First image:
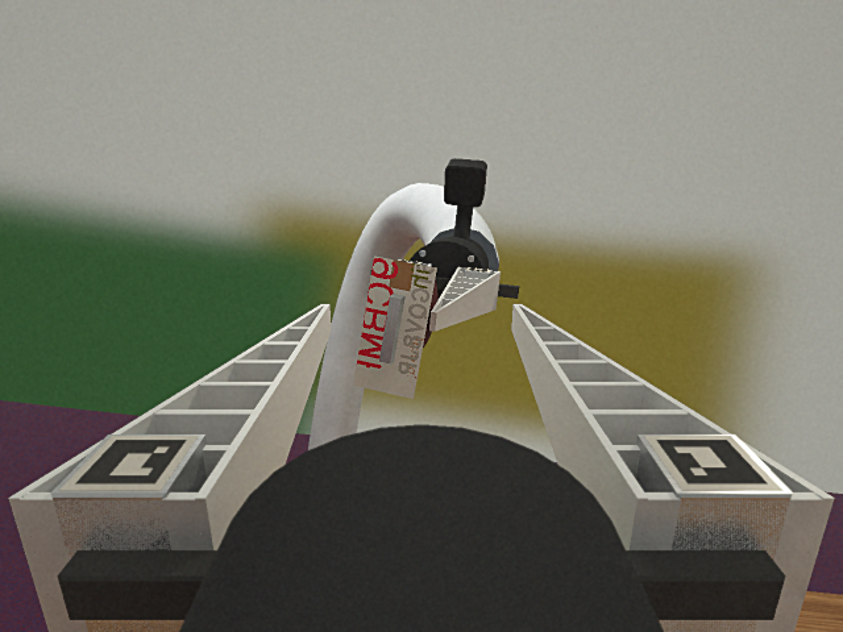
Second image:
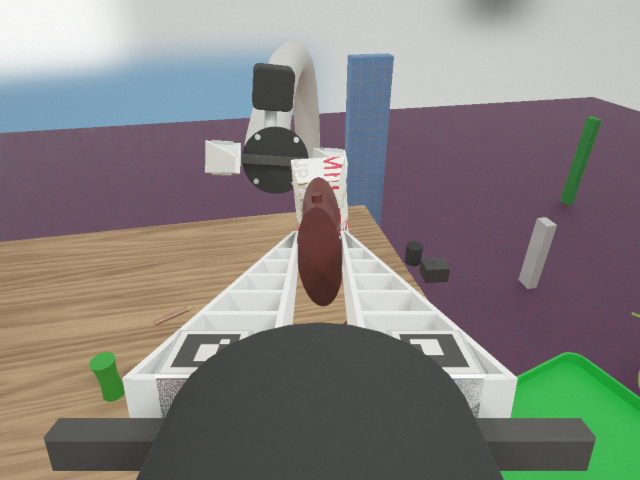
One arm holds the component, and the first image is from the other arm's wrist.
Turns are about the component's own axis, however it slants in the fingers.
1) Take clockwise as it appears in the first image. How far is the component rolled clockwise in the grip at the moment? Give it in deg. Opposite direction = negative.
4.2
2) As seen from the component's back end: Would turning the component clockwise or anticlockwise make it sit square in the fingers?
clockwise
